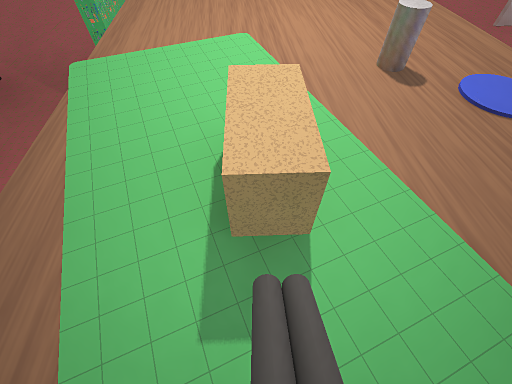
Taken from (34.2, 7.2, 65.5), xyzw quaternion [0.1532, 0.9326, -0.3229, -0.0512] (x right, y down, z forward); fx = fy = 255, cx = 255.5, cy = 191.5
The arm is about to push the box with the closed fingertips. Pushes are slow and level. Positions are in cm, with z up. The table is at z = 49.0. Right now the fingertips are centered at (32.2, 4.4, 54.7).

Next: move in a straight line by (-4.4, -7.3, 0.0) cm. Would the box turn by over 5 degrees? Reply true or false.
true

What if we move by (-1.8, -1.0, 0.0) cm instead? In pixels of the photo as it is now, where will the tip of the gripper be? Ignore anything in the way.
(308, 256)

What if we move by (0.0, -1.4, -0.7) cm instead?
(268, 266)

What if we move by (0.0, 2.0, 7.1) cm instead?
(365, 270)

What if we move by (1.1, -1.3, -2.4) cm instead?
(248, 288)

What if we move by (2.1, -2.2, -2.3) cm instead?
(224, 275)

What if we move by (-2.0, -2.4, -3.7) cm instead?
(291, 260)

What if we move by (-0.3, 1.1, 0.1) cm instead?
(297, 314)
